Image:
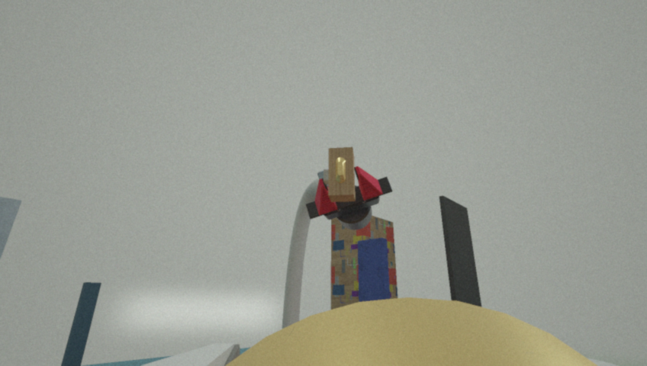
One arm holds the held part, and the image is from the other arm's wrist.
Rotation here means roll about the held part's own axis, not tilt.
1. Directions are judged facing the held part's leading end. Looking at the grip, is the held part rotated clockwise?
yes
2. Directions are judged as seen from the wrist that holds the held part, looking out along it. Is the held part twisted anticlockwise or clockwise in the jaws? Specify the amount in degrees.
anticlockwise, 17°
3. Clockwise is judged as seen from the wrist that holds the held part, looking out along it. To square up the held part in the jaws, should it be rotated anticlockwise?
no
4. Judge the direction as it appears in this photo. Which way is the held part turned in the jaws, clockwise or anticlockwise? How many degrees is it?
clockwise, 17°
